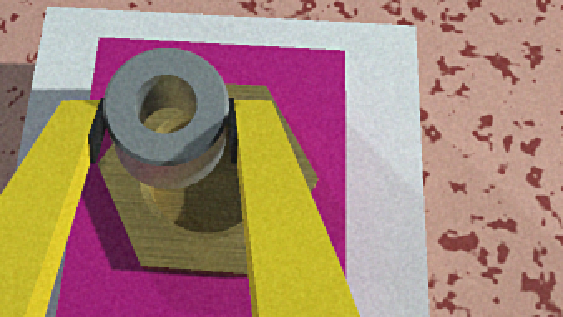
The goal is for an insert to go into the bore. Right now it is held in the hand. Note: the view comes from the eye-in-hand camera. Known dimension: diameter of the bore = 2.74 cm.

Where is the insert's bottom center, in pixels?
(169,133)

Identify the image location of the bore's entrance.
(206,171)

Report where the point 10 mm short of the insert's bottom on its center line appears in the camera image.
(167,117)

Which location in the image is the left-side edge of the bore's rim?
(147,182)

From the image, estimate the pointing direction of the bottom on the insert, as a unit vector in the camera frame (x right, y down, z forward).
[0.00, 0.39, 0.92]

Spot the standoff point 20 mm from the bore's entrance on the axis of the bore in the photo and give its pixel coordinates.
(203,144)

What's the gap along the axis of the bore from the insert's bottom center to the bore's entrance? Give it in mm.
20.6 mm

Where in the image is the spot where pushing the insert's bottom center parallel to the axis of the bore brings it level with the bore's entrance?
(176,162)

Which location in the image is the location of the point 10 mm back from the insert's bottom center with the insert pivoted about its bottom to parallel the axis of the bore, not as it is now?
(165,116)

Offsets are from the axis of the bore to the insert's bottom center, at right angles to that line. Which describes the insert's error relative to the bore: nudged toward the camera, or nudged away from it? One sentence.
It's nudged away from the camera.

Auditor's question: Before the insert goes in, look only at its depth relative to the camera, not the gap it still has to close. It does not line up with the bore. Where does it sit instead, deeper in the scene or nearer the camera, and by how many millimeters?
Deeper in the scene, 3.4 mm

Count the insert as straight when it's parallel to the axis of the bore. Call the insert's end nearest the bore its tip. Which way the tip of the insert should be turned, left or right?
It should be turned to the right.

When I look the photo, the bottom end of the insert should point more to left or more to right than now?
right
